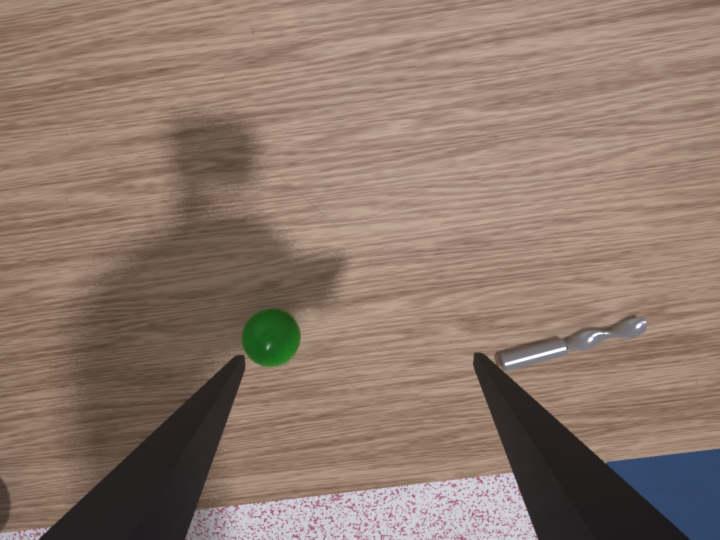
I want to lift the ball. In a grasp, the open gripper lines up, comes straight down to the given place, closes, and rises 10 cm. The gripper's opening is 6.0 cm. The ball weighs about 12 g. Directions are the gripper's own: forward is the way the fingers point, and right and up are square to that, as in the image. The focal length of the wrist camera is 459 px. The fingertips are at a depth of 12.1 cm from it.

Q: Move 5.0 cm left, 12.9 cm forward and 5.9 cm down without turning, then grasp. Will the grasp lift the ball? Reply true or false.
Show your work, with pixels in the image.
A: Open fingertips: (218, 338) and (324, 337)
Their height above the table: 2.0 cm
Way in: clear.
The fingers overlap it by 1.4 cm from their tips.
Width at the pads: 3.2 cm
Once gripped, the pads press on it about 10° from head-on.
Weight: about 12 g
Center of mass: (271, 337), 0.2 cm horizontally from the middle of where it's gripped
The pads can hold that.
Answer: true

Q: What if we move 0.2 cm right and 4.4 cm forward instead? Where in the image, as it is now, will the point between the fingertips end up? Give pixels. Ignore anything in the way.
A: (364, 297)

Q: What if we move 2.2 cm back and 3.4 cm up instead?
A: (358, 262)

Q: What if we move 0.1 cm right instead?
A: (364, 359)

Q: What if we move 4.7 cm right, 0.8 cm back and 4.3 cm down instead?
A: (529, 511)

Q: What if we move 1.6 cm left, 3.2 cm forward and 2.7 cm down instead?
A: (314, 383)

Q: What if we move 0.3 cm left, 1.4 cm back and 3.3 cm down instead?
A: (350, 500)

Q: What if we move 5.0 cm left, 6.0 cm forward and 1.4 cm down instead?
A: (232, 315)

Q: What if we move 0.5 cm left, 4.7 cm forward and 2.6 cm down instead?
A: (347, 357)
